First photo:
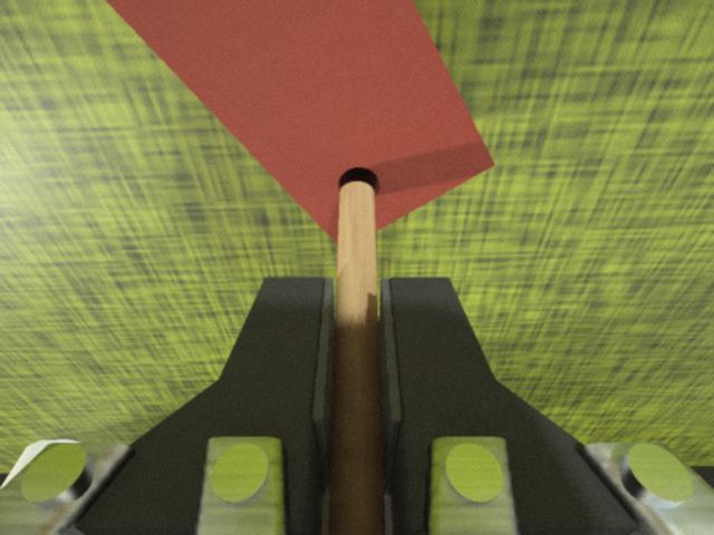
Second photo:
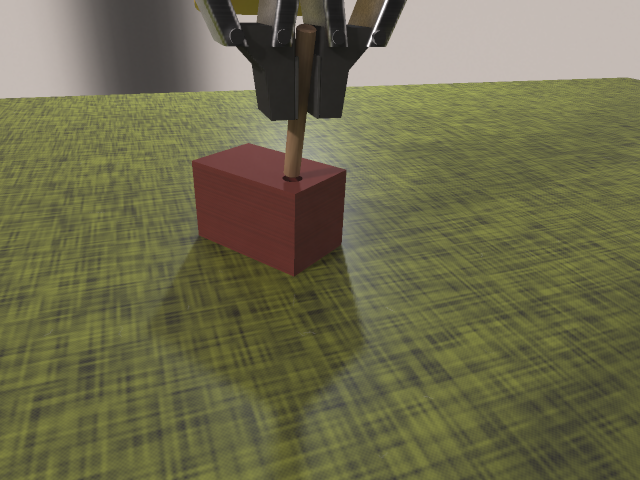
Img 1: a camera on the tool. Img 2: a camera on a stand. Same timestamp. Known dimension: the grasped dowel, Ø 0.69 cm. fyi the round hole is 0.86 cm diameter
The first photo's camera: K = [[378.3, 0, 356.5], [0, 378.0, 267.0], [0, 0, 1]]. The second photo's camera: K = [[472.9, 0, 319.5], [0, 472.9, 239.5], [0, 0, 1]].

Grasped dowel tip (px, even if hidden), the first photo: (356, 191)
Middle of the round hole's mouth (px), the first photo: (358, 186)
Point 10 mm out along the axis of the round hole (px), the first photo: (359, 214)
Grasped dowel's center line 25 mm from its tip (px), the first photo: (356, 303)
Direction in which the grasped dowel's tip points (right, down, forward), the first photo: [0.00, -0.84, 0.54]
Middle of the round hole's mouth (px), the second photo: (292, 178)
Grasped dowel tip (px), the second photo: (291, 174)
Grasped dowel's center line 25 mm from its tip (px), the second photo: (297, 120)
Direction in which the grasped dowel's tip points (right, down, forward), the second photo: [-0.12, 0.73, 0.68]
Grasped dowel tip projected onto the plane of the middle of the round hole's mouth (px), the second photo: (291, 178)
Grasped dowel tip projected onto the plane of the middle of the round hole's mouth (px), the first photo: (357, 186)
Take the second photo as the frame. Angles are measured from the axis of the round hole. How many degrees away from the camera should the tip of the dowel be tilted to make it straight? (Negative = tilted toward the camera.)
-15°
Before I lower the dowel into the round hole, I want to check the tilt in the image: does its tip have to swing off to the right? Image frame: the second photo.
Yes
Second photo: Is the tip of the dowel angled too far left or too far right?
Too far left
